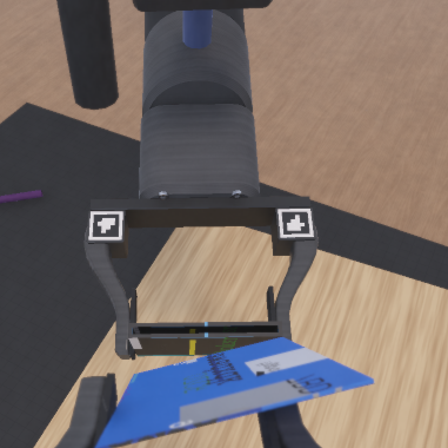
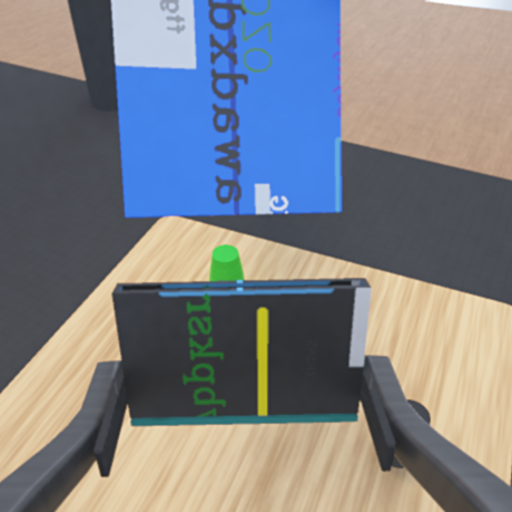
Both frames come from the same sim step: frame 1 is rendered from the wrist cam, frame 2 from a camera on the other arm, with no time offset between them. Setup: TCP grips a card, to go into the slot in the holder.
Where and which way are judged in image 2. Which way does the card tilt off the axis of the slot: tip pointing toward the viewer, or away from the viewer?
toward
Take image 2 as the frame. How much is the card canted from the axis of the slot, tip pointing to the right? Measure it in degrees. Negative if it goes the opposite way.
1
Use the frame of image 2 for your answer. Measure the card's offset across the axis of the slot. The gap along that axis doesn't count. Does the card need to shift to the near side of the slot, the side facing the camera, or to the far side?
near
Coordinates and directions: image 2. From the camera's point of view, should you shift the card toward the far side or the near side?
The near side
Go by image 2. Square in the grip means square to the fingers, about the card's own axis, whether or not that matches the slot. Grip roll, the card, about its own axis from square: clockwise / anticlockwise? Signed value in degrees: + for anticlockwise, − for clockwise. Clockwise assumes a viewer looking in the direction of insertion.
13
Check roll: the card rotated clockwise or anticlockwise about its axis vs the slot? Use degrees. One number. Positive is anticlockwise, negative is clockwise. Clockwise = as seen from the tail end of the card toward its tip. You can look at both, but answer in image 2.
13
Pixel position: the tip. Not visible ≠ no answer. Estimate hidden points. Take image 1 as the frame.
[208, 356]
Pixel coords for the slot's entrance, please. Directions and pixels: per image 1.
[205, 329]
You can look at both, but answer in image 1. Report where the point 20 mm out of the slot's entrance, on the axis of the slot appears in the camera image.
[207, 316]
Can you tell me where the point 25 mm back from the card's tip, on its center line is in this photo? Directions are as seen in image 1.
[212, 367]
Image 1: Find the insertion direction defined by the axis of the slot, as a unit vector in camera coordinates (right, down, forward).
[0.01, 0.25, 0.97]
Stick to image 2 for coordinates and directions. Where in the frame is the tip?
[238, 214]
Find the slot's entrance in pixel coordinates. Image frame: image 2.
[241, 285]
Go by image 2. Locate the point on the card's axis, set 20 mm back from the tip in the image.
[235, 129]
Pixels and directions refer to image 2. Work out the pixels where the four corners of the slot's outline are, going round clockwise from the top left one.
[122, 285], [360, 280], [363, 285], [119, 290]
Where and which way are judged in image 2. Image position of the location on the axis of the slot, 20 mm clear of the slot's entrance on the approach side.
[239, 199]
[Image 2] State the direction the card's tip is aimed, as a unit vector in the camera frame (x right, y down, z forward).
[0.03, 0.99, 0.13]
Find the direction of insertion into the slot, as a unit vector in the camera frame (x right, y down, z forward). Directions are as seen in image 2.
[0.02, 0.90, 0.43]
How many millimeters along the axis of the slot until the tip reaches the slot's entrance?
13.1 mm
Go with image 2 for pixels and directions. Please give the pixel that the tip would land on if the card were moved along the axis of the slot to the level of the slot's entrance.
[239, 264]
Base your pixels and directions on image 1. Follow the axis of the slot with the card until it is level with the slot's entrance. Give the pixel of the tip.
[206, 363]
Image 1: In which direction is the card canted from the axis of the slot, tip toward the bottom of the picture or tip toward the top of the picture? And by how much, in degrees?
18 deg up
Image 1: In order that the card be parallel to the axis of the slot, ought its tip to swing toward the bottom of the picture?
yes
